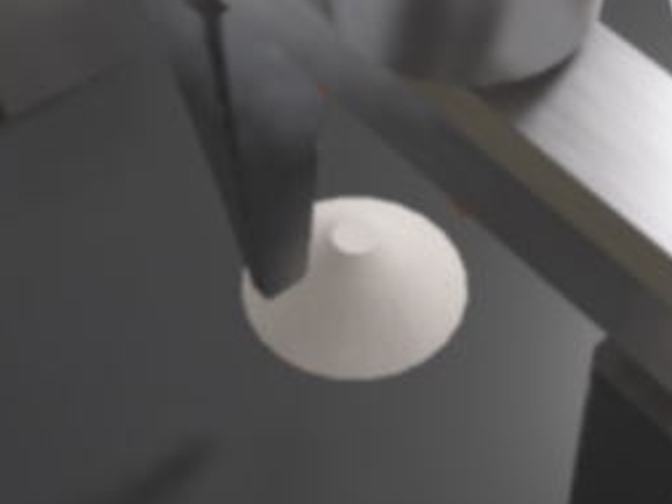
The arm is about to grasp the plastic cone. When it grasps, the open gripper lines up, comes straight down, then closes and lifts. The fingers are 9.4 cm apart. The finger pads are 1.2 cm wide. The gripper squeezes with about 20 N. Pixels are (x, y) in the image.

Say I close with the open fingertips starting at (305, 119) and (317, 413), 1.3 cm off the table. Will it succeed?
No.
